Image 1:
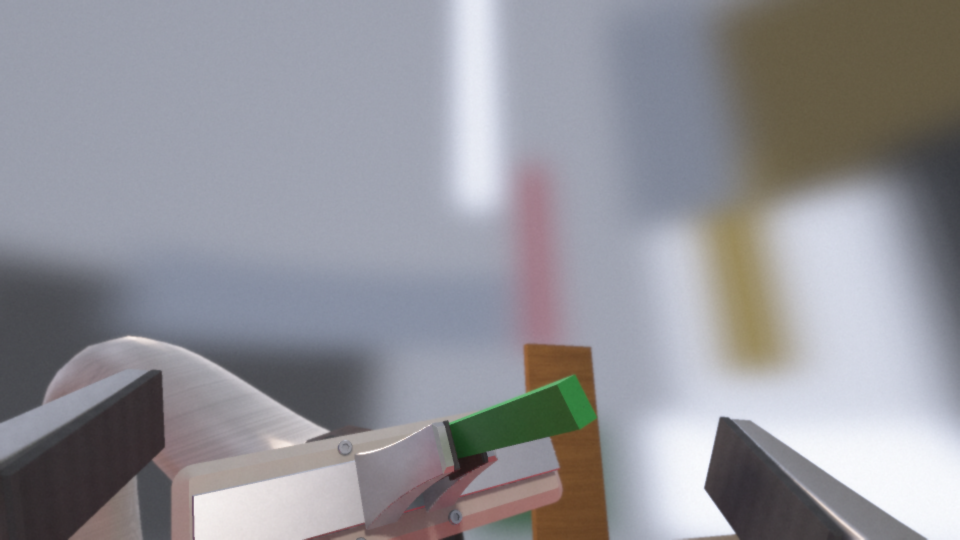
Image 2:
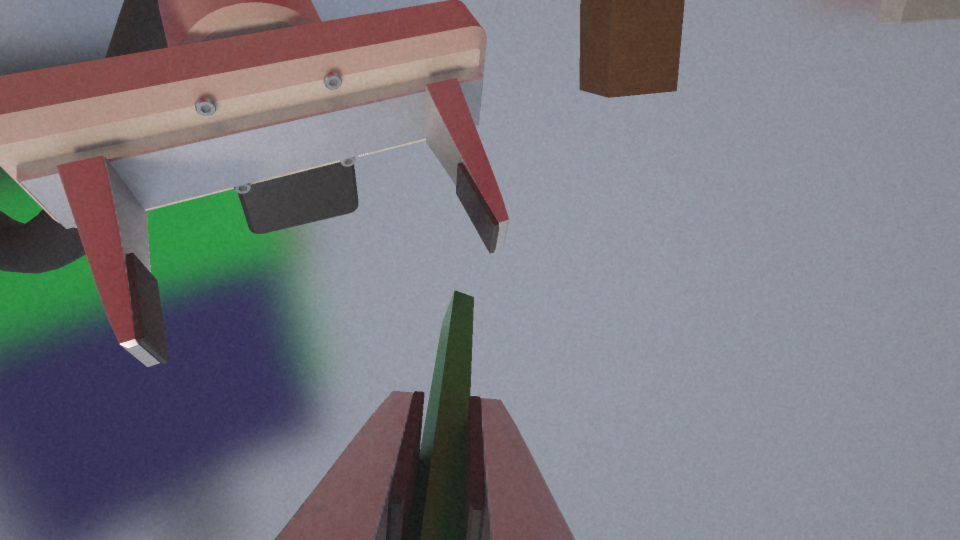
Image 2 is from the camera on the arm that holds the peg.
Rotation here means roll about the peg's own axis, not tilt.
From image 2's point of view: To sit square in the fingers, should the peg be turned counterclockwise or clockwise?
Counterclockwise
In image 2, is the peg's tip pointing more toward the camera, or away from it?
Away
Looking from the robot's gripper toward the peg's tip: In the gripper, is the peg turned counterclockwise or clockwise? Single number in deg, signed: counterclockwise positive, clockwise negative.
-15
